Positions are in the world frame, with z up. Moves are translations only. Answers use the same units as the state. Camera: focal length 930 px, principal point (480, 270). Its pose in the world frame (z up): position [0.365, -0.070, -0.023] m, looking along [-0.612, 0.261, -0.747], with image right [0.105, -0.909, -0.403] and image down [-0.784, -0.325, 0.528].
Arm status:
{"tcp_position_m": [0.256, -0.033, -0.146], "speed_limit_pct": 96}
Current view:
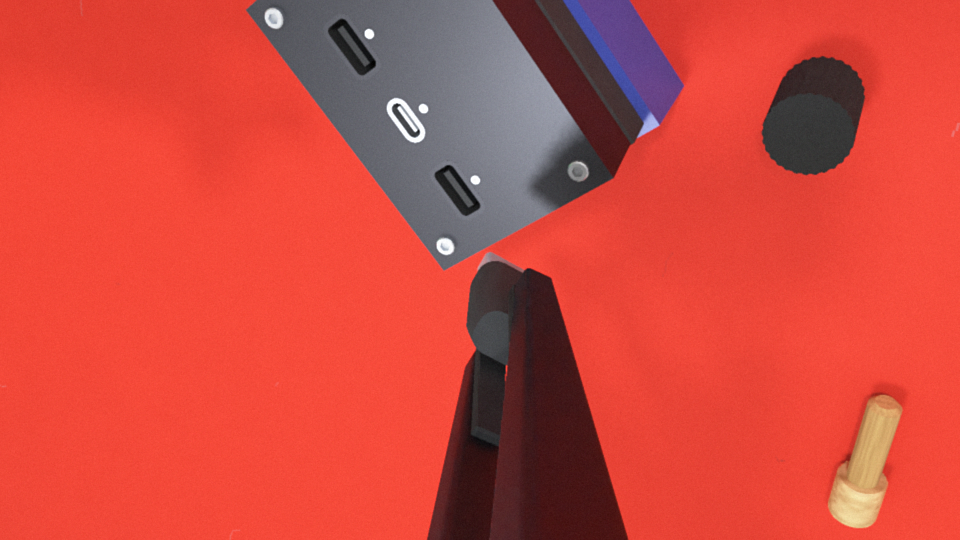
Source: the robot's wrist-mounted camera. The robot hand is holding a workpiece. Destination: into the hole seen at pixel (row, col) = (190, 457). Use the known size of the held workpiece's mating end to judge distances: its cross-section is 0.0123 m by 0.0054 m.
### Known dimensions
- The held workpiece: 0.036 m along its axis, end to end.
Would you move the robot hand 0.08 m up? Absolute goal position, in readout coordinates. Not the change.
[0.256, -0.033, -0.066]
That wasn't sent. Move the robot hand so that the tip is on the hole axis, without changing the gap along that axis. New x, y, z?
[0.259, -0.013, -0.145]
